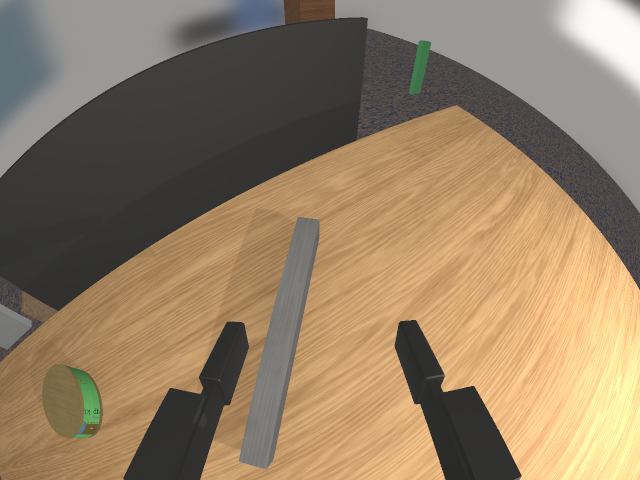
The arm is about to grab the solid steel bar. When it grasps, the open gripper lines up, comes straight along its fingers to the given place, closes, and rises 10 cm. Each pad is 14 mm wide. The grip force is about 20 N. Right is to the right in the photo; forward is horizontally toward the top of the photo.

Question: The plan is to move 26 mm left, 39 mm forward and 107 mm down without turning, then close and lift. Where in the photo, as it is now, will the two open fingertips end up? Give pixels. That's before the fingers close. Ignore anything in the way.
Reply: [254, 315] and [332, 316]

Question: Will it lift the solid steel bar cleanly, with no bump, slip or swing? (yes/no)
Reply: yes
